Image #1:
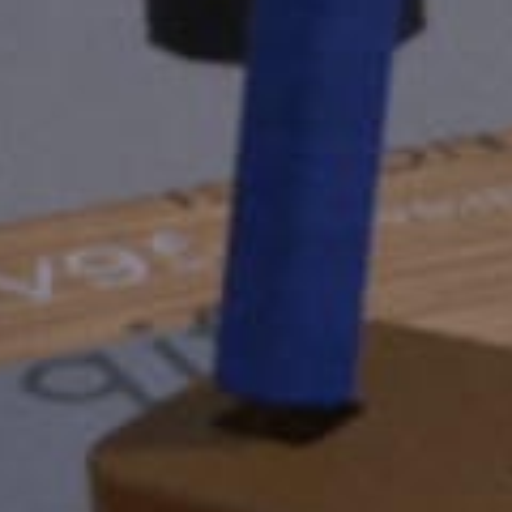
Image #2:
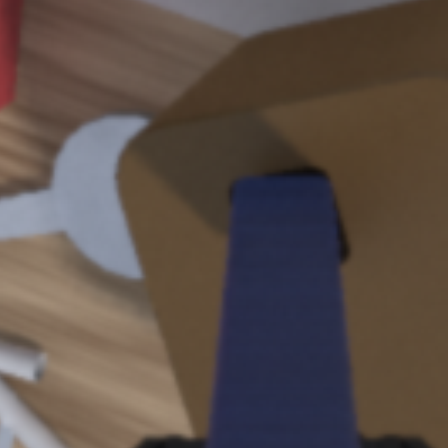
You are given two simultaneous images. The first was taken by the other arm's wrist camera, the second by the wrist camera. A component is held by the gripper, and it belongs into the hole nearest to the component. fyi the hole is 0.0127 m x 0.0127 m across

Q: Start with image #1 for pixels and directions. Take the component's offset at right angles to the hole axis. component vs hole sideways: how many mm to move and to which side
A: 0.6 mm, right
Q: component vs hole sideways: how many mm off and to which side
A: 0.6 mm, left
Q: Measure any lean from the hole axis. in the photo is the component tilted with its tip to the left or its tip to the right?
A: left
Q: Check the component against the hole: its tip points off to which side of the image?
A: Left
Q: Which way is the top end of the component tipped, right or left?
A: It's tipped right.
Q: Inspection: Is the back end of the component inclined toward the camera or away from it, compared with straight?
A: The back end is inclined 13.6° away from the camera.
